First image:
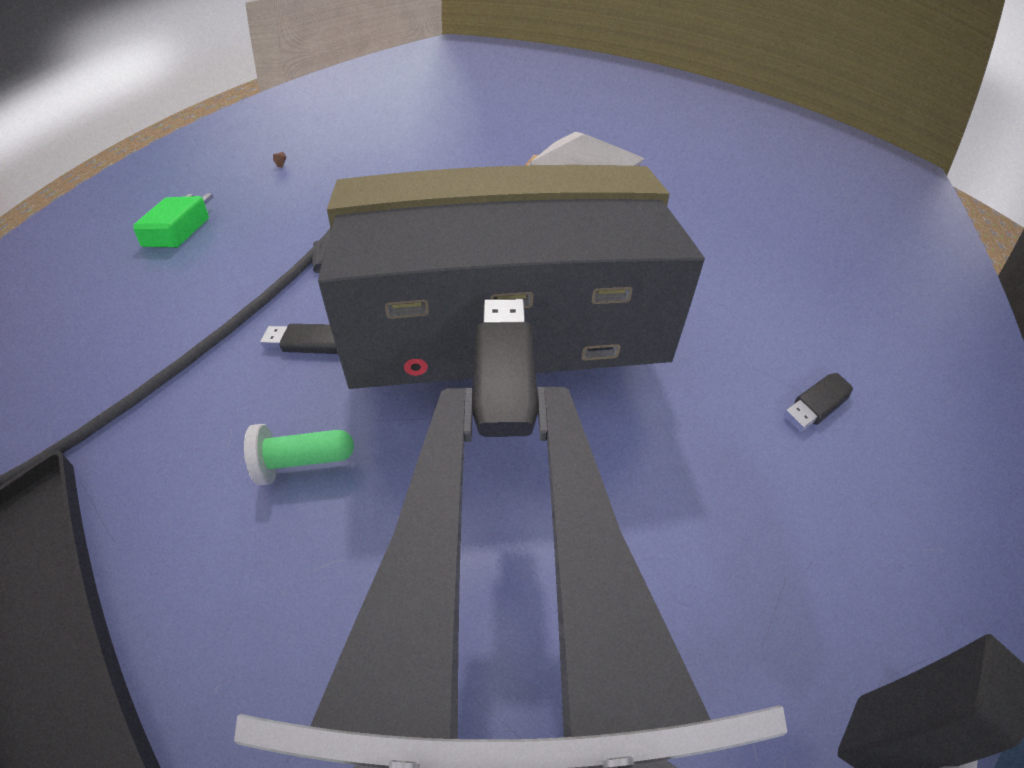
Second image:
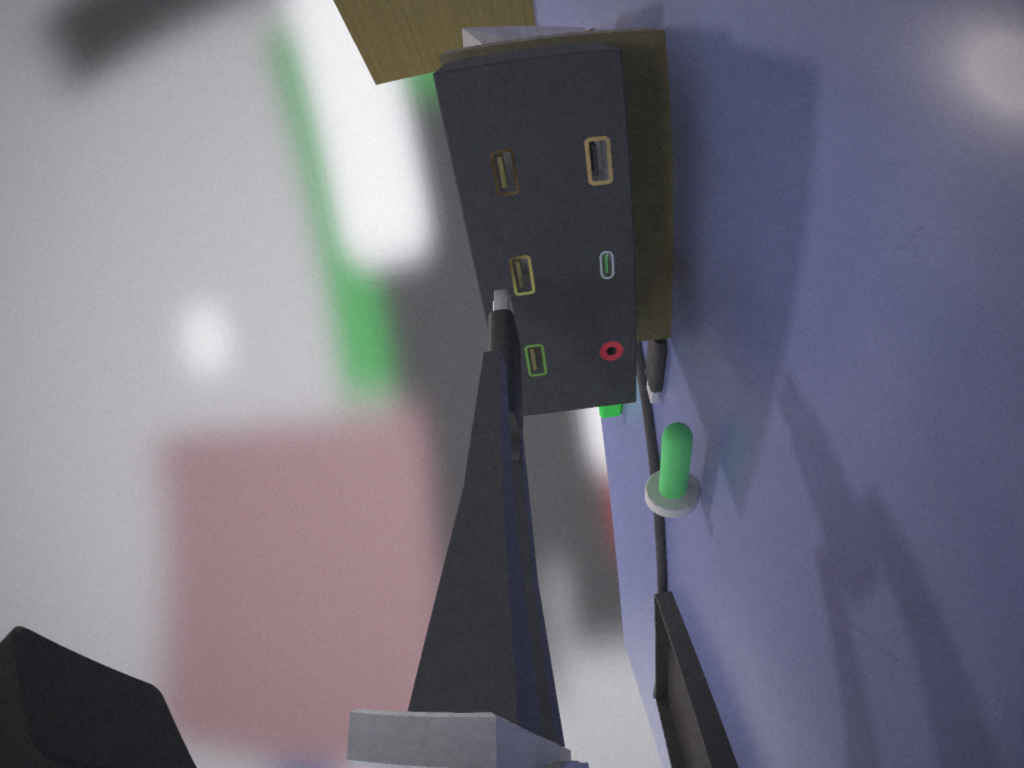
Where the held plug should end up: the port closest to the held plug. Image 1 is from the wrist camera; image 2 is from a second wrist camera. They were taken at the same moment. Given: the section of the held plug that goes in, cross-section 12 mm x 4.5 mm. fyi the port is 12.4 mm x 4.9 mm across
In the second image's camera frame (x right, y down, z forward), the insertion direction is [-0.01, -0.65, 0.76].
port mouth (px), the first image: [511, 301]
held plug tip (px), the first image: [503, 305]
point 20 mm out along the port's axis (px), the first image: [520, 341]
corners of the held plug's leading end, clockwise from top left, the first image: [484, 299], [523, 299], [523, 310], [484, 311]
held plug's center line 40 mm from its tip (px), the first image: [505, 402]
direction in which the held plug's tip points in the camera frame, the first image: [-0.02, -0.73, 0.68]
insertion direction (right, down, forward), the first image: [-0.13, -0.73, 0.67]
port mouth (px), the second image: [522, 275]
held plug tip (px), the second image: [504, 304]
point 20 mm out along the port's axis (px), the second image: [524, 308]
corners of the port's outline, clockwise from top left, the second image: [511, 259], [527, 257], [532, 291], [517, 293]
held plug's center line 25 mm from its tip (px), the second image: [505, 360]
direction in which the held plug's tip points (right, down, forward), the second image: [-0.02, -0.73, 0.68]
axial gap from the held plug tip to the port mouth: 9.7 mm
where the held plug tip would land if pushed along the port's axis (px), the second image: [504, 288]
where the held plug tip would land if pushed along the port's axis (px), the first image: [500, 286]
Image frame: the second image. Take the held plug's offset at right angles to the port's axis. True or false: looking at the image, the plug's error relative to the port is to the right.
False
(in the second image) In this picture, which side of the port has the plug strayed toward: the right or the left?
It has strayed toward the left.
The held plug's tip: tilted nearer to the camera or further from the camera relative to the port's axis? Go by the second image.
nearer
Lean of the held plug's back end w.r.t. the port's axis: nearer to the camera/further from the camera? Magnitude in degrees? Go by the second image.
further, 7°
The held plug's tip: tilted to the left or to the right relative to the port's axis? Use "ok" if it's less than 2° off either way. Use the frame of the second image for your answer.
ok
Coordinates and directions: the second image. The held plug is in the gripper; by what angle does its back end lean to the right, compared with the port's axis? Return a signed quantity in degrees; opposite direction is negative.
0
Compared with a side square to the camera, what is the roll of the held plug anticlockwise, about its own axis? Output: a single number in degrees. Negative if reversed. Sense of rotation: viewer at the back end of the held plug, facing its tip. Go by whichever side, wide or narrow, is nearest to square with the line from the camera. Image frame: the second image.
+10
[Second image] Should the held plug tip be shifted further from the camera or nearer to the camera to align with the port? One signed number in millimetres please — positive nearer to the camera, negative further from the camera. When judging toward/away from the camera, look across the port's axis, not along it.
+4.7
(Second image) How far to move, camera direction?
4.7 mm toward the camera.
